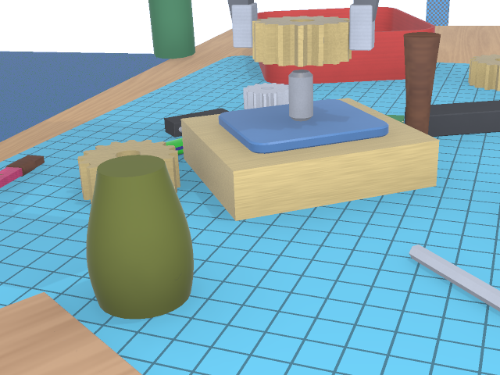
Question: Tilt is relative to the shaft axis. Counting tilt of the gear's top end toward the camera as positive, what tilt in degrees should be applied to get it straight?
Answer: 2°
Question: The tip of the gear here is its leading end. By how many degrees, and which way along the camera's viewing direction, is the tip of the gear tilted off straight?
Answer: 2° toward the camera
